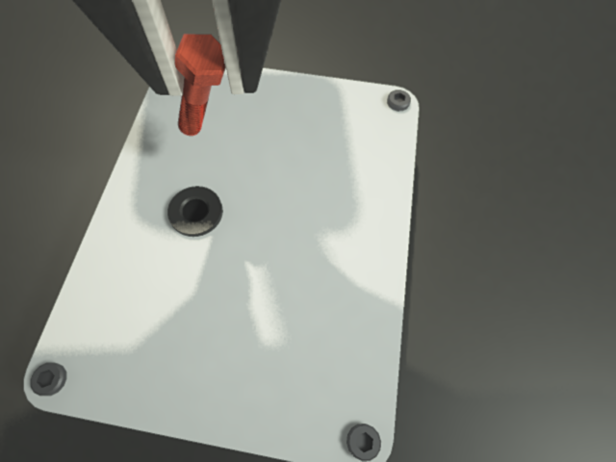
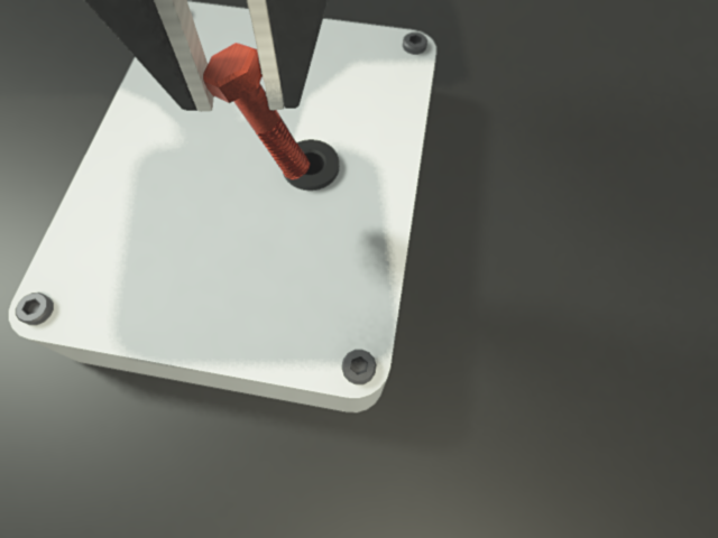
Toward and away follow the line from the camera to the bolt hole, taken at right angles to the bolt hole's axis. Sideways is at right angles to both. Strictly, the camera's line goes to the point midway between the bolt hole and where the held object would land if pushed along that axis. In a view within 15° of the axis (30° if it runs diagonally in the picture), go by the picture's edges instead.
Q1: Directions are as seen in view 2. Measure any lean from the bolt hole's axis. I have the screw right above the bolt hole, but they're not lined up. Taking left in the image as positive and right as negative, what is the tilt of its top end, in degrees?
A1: 19°
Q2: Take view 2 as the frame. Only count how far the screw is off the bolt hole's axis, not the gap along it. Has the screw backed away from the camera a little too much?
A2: No
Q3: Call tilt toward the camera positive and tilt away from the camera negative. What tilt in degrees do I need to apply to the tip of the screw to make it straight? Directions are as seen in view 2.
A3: -9°
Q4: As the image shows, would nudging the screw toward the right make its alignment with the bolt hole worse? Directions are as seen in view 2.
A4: No
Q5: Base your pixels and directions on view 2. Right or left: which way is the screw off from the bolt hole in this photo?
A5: It's off to the left.
